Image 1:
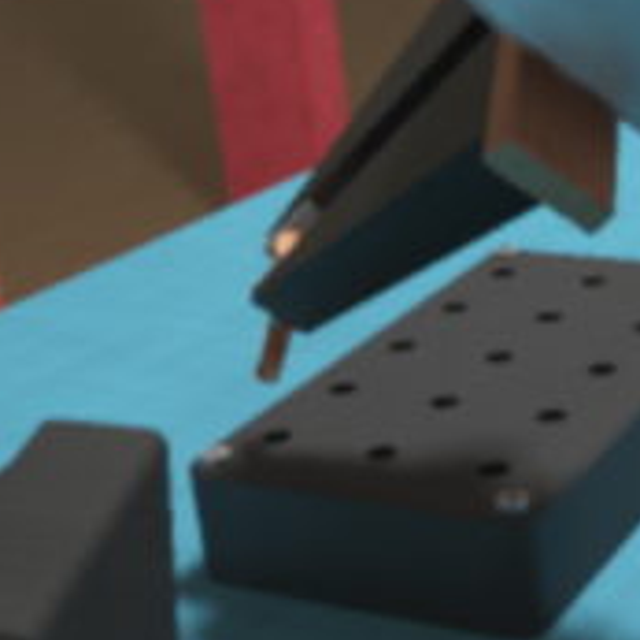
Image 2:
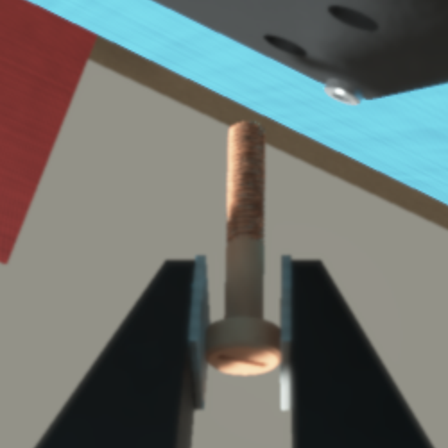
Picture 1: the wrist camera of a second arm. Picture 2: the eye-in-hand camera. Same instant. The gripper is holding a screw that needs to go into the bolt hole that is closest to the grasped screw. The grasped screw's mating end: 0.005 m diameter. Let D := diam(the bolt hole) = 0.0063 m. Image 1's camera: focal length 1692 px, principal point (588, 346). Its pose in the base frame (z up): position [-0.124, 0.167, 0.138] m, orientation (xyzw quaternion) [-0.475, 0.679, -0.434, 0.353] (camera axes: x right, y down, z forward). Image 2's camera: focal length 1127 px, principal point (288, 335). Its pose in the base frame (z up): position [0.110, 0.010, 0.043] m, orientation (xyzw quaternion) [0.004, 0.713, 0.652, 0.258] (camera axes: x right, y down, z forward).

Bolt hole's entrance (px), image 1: (276, 436)
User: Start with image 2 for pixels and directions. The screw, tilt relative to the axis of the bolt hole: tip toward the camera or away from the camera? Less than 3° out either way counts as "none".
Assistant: Away
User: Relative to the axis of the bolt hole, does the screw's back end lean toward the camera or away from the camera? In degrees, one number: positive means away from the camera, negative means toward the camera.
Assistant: -27
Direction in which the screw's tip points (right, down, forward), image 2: [0.00, -0.91, 0.41]
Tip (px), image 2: (247, 131)
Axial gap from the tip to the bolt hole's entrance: 12.7 mm
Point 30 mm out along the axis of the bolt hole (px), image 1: (254, 290)
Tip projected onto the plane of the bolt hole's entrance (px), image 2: (281, 44)
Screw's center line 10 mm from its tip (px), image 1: (277, 339)
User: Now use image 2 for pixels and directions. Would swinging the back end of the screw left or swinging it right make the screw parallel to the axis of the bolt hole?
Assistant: Left
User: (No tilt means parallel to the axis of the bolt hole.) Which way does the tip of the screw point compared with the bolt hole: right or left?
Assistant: Left
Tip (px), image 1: (267, 375)
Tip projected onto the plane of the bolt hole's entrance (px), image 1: (276, 435)
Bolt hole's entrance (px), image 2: (285, 45)
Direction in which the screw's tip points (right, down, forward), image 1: [-0.31, 0.68, 0.66]
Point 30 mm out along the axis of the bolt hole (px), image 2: (204, 252)
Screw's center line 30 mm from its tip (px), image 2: (243, 333)
